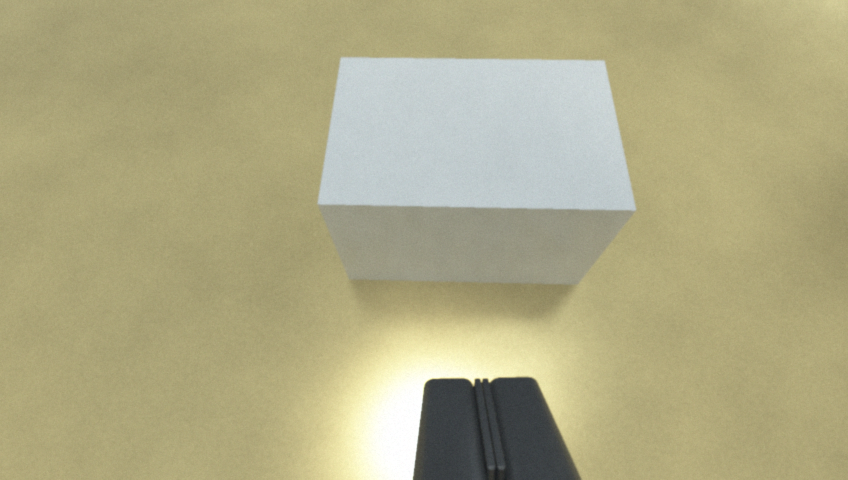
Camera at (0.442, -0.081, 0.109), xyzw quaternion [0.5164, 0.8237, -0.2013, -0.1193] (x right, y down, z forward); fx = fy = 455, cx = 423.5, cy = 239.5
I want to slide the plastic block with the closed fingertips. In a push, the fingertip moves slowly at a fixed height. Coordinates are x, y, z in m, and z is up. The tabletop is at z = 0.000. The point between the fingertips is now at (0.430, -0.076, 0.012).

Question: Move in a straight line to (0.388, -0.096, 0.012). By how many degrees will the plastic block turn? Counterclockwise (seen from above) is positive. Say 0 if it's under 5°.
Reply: 0
